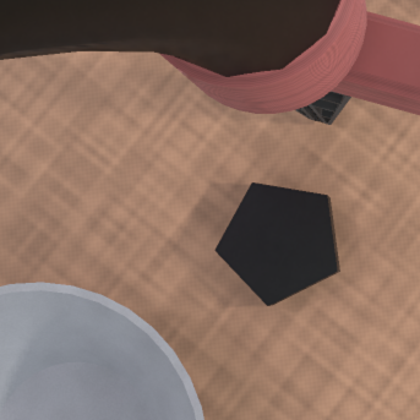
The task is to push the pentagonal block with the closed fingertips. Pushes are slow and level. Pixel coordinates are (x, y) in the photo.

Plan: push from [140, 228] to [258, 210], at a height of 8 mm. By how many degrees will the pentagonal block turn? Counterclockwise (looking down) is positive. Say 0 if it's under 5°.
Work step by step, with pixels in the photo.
In the photo, it goes mostly right.
The center of mass is at [282, 241].
The push's line passes above the center of mass.
Pushing right, above the center of mass, turns it clockwise.
Answer: -13
